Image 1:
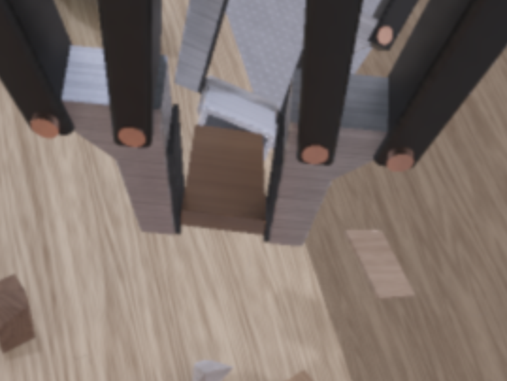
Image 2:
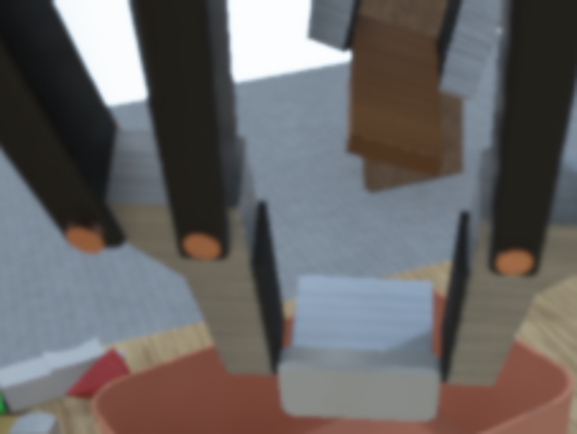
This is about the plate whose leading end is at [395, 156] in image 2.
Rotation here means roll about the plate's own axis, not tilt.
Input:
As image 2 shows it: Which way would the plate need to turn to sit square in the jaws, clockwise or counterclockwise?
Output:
Clockwise

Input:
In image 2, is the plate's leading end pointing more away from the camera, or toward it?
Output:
Toward

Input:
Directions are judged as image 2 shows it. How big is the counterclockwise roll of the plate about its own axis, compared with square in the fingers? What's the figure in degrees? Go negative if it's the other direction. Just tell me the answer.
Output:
3

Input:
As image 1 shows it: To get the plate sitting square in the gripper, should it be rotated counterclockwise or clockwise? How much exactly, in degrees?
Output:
3 degrees counterclockwise

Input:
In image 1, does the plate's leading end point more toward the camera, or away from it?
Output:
Away
